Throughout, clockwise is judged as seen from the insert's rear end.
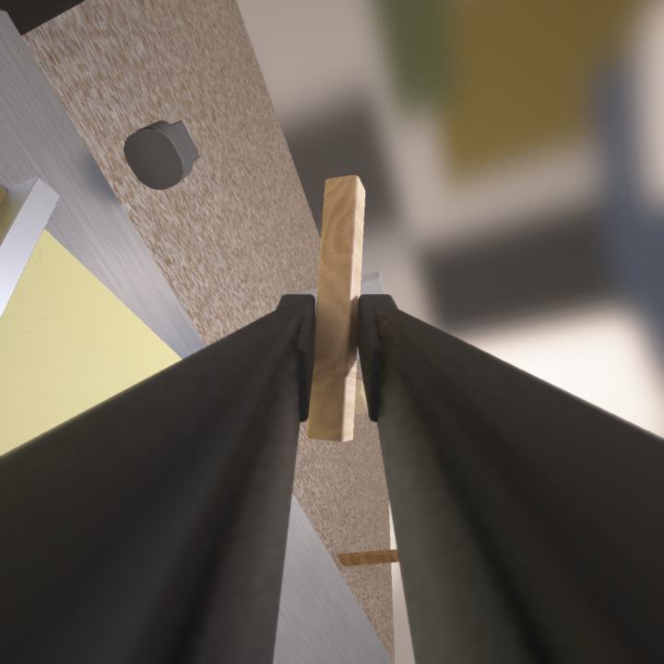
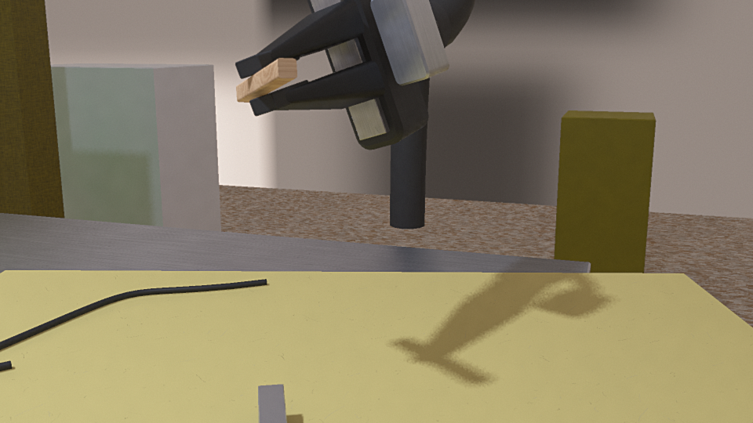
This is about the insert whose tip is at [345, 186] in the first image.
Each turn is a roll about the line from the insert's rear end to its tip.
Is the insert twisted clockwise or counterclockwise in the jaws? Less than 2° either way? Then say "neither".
counterclockwise
